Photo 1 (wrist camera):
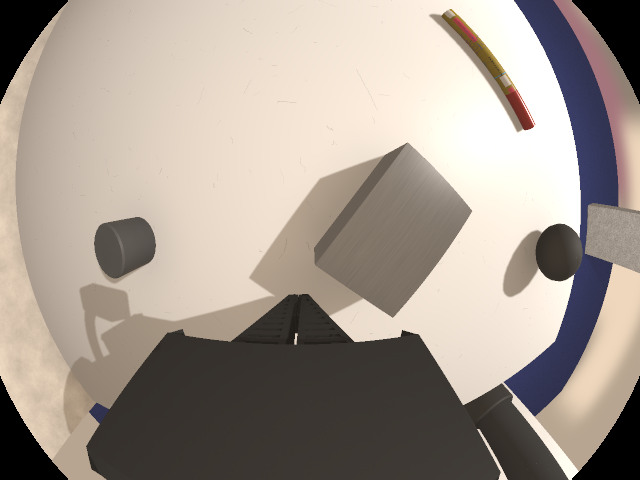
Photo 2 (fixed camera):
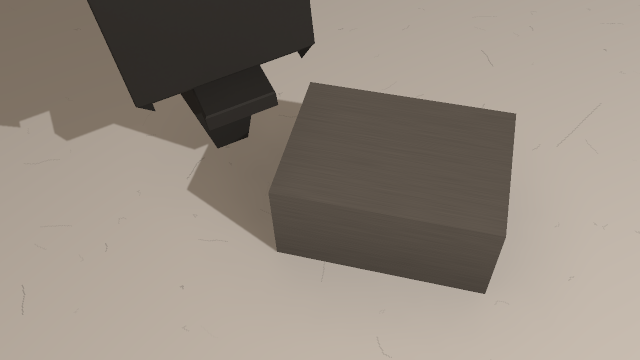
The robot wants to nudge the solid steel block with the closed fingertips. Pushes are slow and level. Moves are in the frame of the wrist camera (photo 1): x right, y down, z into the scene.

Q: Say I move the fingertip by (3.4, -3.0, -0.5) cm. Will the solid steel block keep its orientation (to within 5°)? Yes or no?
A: Yes
